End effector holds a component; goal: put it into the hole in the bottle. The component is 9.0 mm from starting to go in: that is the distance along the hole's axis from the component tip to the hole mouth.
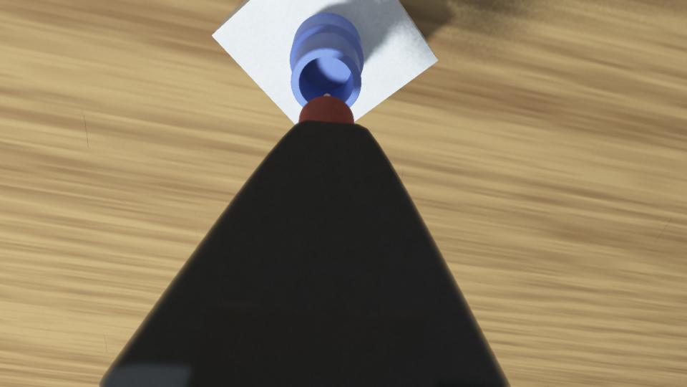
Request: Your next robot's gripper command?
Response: It's lined up and straight, so push it straight in.
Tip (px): [327, 97]
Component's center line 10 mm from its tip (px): [326, 109]
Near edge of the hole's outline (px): [326, 56]
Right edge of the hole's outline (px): [353, 84]
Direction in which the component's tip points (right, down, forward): [-0.03, -0.54, 0.84]
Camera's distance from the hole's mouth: 16.1 cm
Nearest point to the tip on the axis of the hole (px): [325, 93]
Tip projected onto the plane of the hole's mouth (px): [327, 86]
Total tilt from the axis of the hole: 0.0°
